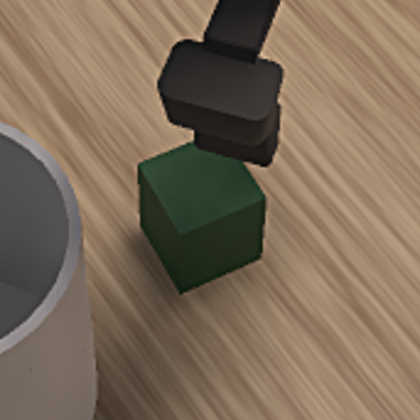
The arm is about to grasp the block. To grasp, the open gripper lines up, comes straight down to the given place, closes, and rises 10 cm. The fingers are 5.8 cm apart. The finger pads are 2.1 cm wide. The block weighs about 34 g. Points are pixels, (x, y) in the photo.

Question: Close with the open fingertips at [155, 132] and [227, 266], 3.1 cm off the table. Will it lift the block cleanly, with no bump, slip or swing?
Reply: Yes.
